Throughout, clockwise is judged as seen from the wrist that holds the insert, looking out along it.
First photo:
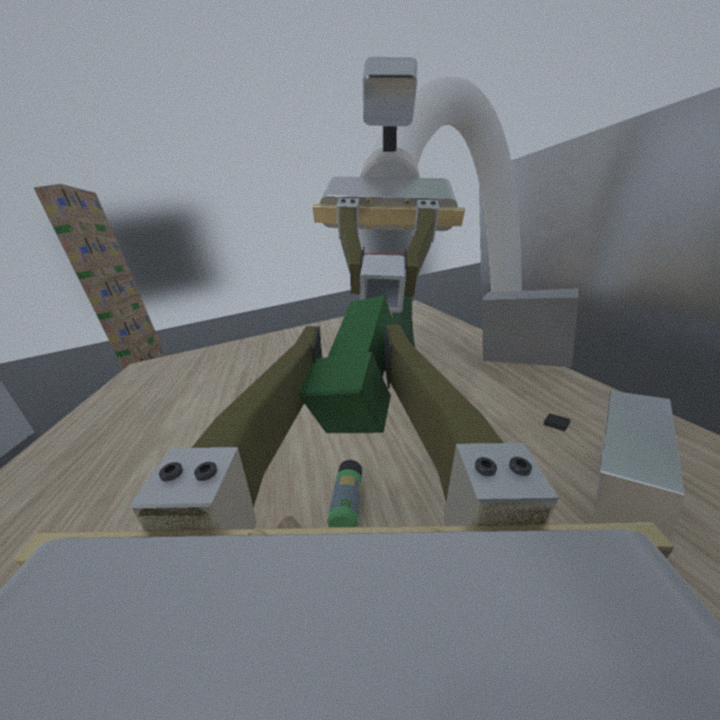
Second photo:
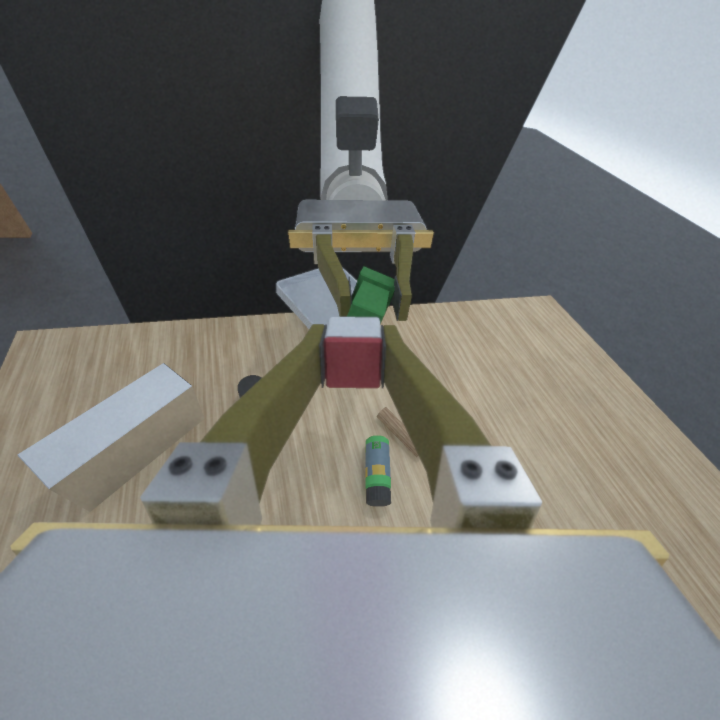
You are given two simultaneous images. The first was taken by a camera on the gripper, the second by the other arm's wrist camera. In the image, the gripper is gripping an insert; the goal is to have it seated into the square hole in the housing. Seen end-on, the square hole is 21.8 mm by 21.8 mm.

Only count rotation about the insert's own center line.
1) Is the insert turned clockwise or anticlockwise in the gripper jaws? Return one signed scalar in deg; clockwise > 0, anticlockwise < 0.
-20

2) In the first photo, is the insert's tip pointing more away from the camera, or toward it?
Away

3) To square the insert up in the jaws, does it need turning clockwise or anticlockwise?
Clockwise
